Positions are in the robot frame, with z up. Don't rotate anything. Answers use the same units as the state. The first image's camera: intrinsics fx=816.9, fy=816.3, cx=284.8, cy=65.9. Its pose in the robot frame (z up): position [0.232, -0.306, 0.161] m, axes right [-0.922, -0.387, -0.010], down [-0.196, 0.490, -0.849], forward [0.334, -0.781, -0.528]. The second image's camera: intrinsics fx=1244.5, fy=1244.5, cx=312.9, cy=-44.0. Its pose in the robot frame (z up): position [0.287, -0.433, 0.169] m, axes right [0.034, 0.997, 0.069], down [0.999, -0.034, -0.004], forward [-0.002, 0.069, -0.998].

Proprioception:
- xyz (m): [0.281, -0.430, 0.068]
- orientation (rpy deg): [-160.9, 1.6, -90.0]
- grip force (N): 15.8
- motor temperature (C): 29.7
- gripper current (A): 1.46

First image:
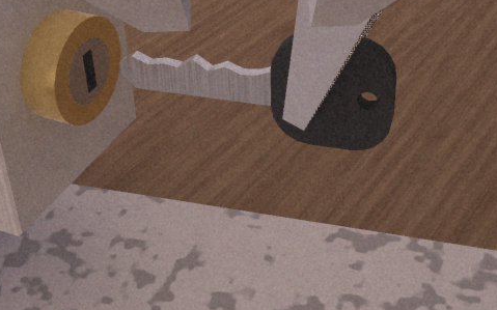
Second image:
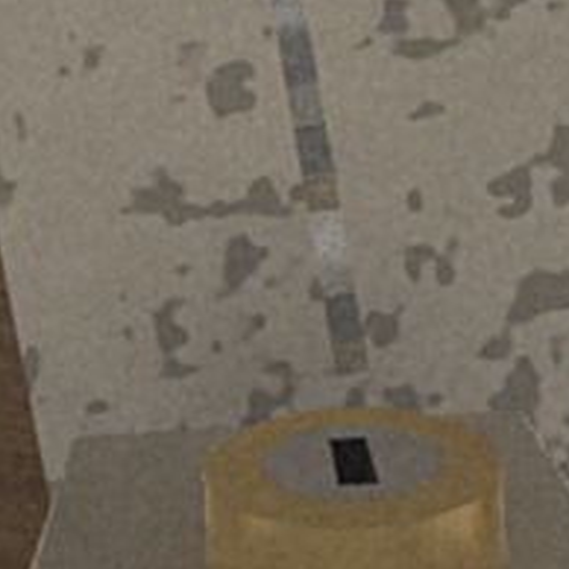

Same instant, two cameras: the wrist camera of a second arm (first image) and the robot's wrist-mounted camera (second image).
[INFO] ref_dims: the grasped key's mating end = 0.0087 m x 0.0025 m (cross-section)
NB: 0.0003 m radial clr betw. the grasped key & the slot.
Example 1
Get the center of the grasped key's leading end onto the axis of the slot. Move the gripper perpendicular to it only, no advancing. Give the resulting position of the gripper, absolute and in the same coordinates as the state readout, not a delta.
[0.281, -0.430, 0.065]
